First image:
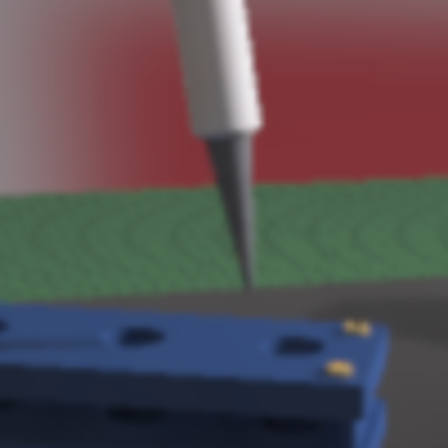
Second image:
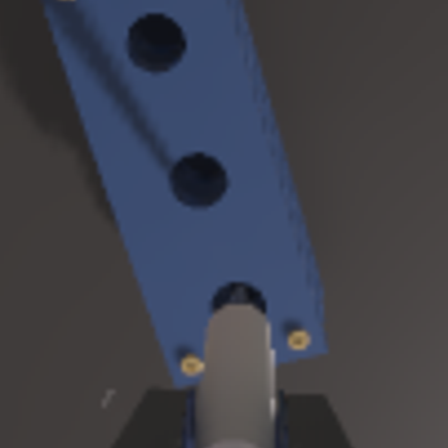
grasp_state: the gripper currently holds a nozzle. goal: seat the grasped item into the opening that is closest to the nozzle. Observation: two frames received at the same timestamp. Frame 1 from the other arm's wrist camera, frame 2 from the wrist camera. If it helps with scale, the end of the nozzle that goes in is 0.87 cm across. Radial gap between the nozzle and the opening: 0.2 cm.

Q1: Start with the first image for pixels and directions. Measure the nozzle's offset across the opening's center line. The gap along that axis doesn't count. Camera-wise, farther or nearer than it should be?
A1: Farther

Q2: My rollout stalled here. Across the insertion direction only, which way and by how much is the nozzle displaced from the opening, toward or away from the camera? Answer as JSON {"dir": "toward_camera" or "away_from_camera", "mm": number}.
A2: {"dir": "away_from_camera", "mm": 4.7}

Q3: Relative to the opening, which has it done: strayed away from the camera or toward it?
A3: away

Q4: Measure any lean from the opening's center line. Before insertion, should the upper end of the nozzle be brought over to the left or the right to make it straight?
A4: right

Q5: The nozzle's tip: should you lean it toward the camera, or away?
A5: away

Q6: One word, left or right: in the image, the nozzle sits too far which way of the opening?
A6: left
